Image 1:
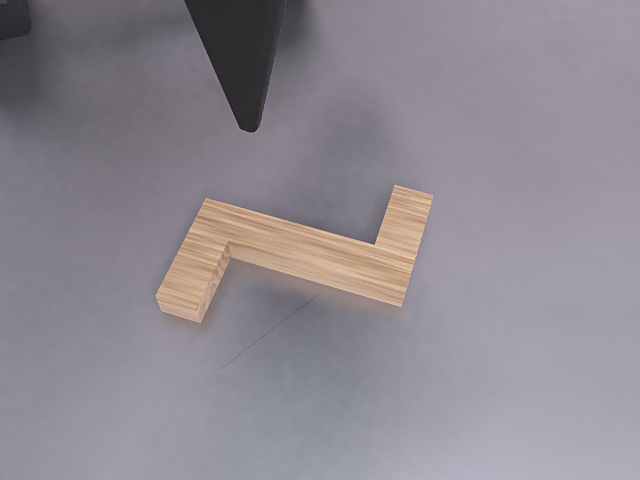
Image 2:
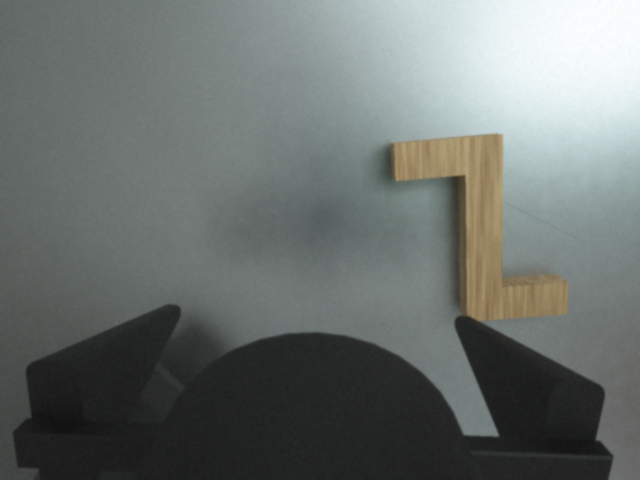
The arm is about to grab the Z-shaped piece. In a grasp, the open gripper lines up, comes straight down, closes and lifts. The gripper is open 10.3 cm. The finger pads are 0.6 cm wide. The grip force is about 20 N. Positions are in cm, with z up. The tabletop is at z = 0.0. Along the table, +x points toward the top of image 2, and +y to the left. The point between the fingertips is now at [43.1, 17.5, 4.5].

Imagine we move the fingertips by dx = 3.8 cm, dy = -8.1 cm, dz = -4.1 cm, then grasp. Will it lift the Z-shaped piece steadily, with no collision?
Yes

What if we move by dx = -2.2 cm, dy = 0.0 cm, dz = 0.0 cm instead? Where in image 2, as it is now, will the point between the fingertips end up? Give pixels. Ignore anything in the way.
[317, 370]

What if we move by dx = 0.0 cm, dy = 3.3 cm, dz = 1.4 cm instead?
[222, 332]
